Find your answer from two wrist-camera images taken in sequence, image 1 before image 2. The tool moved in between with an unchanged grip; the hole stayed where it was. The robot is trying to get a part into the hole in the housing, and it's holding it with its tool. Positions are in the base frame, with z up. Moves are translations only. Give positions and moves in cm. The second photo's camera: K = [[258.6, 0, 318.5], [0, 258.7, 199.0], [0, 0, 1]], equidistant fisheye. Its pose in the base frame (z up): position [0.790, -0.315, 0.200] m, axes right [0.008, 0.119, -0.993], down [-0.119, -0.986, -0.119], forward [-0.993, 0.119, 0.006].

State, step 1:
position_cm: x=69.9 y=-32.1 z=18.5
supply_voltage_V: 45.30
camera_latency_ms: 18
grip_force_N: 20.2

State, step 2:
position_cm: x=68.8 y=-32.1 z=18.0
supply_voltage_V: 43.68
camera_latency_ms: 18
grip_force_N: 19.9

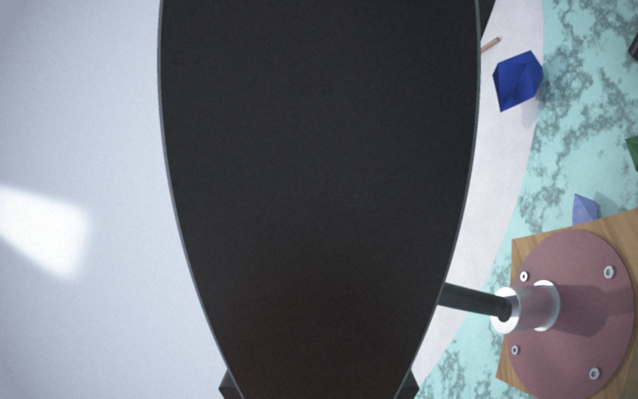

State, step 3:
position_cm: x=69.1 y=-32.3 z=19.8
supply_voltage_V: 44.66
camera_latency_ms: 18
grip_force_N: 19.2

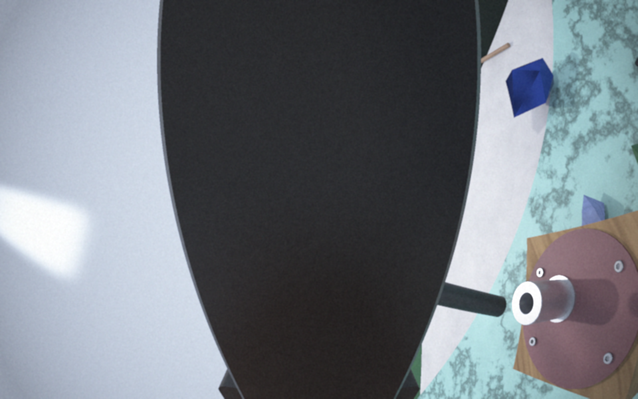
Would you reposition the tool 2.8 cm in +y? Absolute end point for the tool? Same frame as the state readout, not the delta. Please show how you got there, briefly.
Now at x=69.1 y=-32.3 z=19.8
Move by x=0.0 y=2.8 z=0.0
x: 69.1 + 0.0 = 69.1
y: -32.3 + 2.8 = -29.5
z: 19.8 + 0.0 = 19.8
Answer: x=69.1 y=-29.5 z=19.8

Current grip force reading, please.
19.2 N

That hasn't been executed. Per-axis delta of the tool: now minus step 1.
x=-0.8 y=-0.2 z=1.3

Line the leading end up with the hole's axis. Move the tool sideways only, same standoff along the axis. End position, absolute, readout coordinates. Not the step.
x=69.0 y=-32.3 z=19.8
